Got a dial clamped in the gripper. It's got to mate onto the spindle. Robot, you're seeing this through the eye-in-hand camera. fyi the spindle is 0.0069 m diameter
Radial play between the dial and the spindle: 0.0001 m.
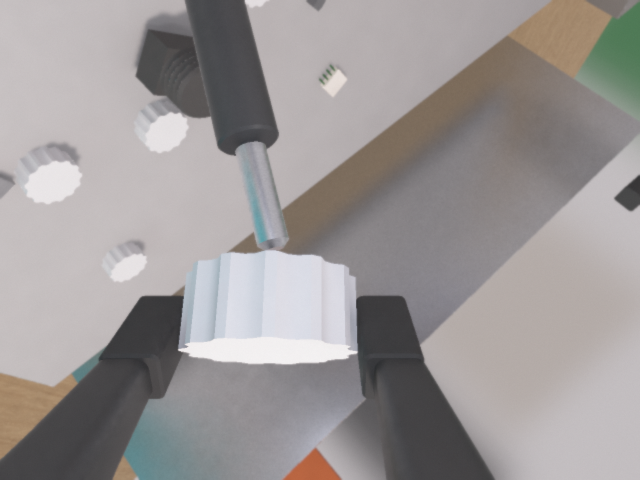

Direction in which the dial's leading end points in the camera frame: [0.00, -0.93, 0.37]
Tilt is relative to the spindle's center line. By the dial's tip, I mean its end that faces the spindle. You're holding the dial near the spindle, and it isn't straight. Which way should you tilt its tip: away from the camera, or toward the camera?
toward
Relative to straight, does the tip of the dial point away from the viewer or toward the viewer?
away
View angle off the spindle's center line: 77 degrees
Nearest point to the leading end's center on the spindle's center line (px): (281, 278)
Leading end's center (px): (272, 279)
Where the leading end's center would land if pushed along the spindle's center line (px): (265, 249)
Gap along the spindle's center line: 6 mm
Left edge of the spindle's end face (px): (265, 251)
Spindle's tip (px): (274, 249)
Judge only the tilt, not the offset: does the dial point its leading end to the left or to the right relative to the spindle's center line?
Right
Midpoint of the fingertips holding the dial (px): (273, 314)
